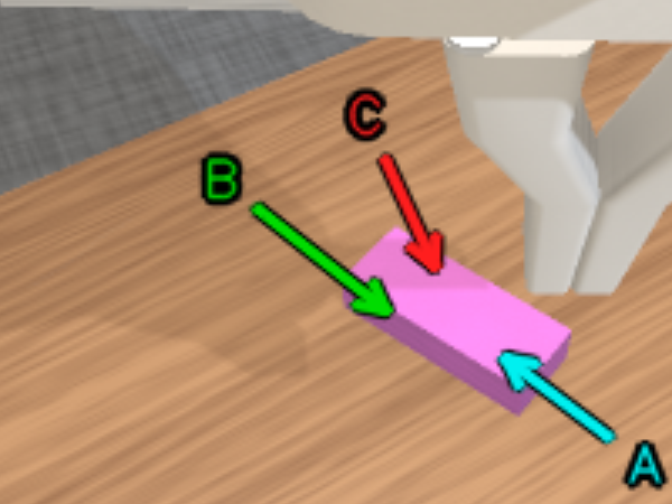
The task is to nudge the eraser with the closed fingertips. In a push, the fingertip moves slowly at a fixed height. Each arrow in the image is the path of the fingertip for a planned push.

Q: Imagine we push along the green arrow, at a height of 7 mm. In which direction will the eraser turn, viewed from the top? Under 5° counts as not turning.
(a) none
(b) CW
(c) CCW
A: c
